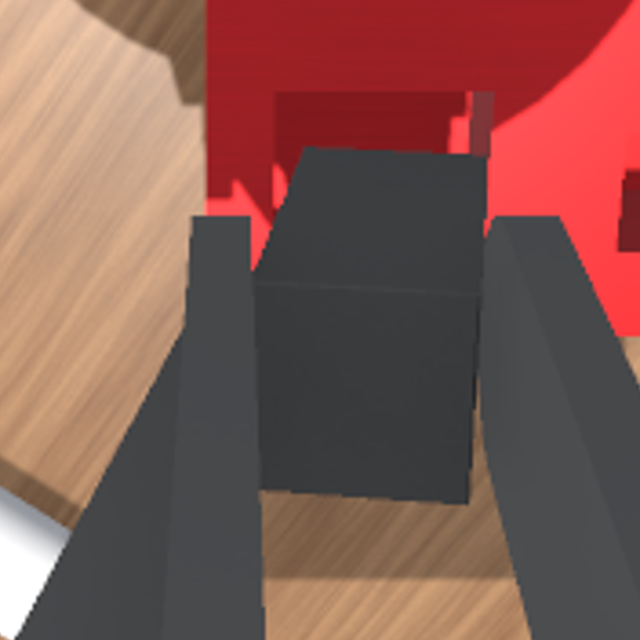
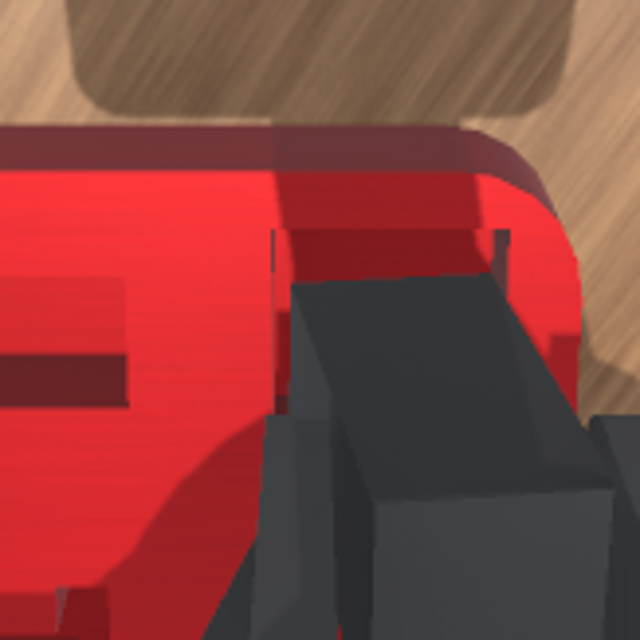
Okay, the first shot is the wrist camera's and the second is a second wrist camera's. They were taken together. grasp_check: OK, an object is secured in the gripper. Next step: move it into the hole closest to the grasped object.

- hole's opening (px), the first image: (380, 193)
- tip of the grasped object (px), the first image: (393, 238)
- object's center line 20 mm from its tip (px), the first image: (378, 308)
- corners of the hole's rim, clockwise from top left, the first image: (275, 91), (494, 91), (481, 290), (272, 290)
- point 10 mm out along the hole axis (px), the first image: (388, 232)
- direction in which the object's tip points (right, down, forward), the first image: [0.15, -0.32, 0.93]
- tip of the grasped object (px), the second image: (387, 370)
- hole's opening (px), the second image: (388, 343)
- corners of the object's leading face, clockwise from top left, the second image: (289, 282), (490, 271), (480, 452), (288, 465)
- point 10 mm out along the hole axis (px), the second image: (393, 378)
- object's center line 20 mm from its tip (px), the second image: (433, 474)
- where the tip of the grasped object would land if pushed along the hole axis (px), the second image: (383, 335)
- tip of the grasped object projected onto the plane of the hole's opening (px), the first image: (385, 199)
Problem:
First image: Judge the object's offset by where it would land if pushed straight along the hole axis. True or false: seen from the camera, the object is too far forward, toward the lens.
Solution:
False
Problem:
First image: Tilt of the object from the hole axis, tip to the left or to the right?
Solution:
right
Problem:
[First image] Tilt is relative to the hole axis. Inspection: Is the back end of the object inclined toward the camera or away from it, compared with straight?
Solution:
The back end is inclined 8° toward the camera.
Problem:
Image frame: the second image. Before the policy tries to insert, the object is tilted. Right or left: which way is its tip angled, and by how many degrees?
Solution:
Left, 8 degrees
